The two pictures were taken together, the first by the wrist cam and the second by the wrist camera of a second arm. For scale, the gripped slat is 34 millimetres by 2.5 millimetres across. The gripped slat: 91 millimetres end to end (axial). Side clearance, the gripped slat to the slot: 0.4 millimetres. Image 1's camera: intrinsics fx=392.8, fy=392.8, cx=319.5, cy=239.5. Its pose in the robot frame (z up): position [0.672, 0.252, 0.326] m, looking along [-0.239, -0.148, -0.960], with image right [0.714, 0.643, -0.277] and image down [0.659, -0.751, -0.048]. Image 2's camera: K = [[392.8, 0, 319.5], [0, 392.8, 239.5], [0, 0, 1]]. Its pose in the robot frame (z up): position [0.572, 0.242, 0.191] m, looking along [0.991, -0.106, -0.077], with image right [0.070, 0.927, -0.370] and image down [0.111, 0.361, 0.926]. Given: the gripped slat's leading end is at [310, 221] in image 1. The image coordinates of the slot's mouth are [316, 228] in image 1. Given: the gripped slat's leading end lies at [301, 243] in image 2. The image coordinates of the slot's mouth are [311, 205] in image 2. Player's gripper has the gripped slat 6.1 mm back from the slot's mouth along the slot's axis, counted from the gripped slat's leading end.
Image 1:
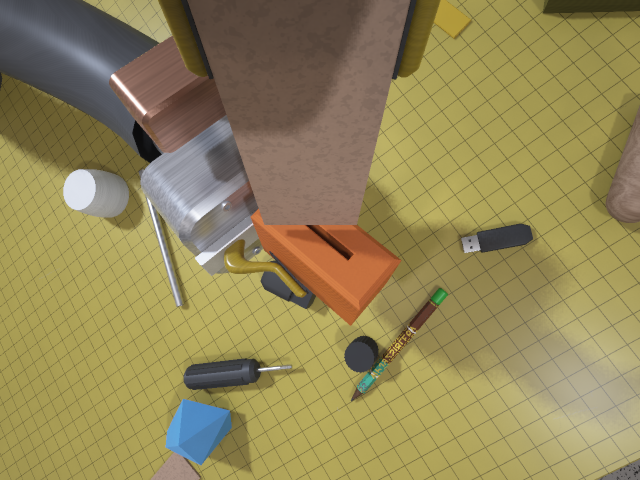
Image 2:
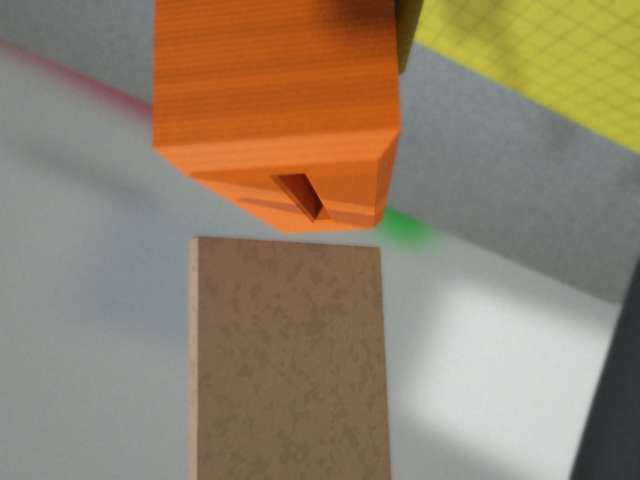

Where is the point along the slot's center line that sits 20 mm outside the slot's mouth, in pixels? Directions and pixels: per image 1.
[316, 205]

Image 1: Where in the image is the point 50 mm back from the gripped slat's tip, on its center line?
[306, 144]

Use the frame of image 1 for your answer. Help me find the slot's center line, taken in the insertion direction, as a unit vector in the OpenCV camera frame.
[0.00, 0.34, 0.94]

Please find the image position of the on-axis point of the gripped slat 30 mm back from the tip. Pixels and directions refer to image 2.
[306, 452]

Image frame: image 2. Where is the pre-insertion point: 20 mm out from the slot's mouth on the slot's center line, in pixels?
[314, 335]

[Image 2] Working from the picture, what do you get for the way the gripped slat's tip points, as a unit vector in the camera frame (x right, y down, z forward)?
[-0.03, -0.99, 0.11]

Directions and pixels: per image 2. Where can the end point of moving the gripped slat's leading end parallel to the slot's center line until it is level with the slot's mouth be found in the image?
[300, 204]

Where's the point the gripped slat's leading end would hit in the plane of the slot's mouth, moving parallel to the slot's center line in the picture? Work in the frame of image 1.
[310, 228]

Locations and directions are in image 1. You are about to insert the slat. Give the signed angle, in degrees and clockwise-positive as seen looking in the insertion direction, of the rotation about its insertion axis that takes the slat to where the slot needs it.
+41°

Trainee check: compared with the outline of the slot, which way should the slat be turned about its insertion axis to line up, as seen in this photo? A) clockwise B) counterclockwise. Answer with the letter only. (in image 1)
A

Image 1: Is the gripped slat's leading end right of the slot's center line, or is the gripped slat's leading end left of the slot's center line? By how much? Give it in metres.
left, 0.002 m
